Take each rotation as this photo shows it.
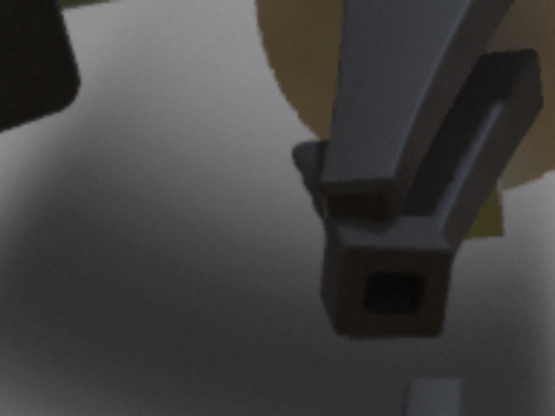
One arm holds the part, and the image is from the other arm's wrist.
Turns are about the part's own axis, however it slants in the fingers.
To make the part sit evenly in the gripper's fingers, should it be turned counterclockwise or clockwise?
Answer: counterclockwise
